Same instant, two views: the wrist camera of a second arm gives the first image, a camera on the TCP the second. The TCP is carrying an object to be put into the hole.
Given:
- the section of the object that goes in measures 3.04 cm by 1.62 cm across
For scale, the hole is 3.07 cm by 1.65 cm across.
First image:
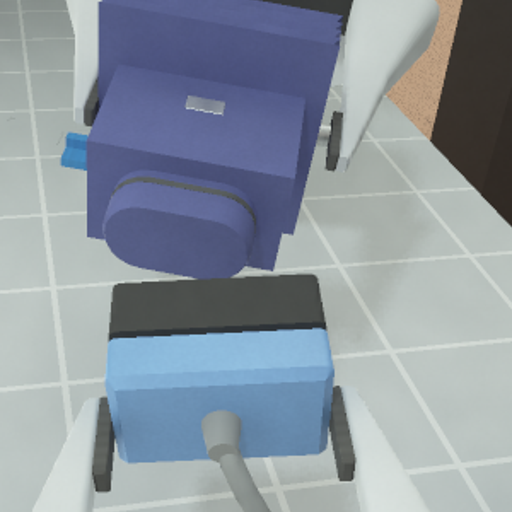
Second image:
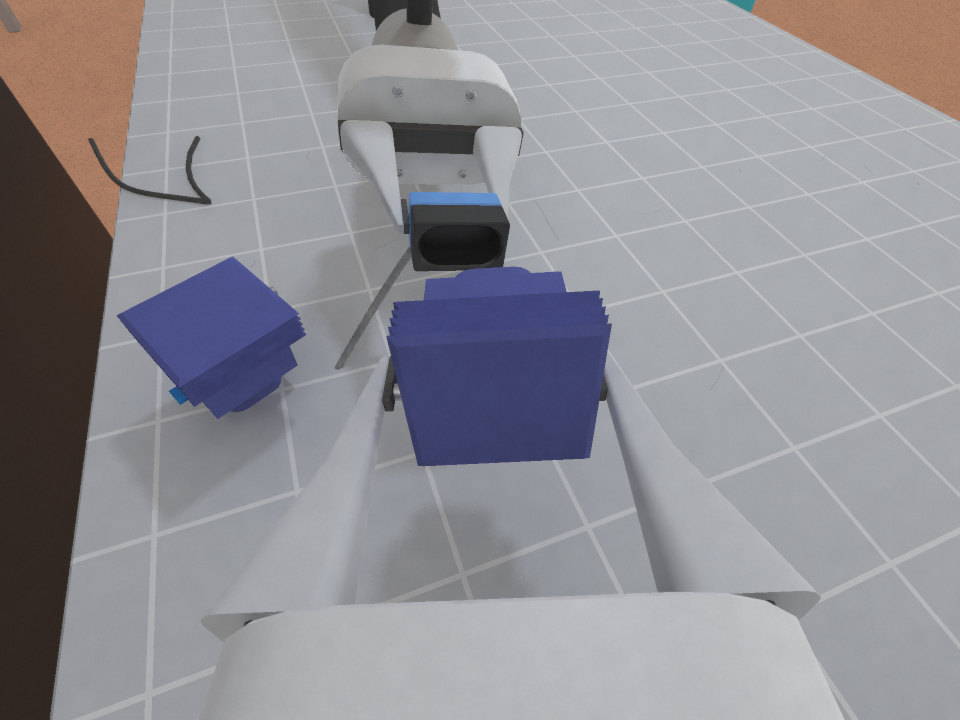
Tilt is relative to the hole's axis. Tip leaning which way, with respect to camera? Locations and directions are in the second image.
Away from the camera.

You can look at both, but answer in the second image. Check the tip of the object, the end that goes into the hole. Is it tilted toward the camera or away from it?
Away from it

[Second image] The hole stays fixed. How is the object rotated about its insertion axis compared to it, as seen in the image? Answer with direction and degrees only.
counterclockwise 9 degrees

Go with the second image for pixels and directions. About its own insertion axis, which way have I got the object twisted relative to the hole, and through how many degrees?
Counterclockwise, through 9 degrees.

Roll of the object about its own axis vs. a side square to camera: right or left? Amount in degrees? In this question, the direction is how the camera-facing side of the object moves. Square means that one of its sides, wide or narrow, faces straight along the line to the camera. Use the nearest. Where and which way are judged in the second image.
right, 1 deg

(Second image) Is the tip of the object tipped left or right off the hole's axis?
right

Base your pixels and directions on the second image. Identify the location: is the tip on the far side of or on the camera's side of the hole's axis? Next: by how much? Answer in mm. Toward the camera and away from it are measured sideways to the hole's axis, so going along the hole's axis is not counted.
far side, 2.9 mm
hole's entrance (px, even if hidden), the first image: (216, 323)
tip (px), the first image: (175, 245)
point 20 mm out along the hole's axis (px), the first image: (213, 254)
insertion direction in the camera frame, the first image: [0.02, 0.74, -0.67]
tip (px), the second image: (493, 287)
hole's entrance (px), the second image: (461, 247)
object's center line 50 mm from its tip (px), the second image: (500, 393)
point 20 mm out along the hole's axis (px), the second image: (470, 280)
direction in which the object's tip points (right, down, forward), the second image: [-0.02, -0.68, 0.74]
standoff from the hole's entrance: 23.9 mm
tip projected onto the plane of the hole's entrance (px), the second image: (480, 248)
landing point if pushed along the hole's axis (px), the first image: (175, 326)

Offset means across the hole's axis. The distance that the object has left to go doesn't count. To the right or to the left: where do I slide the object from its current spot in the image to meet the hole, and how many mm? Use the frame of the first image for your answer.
To the right, 7.4 mm
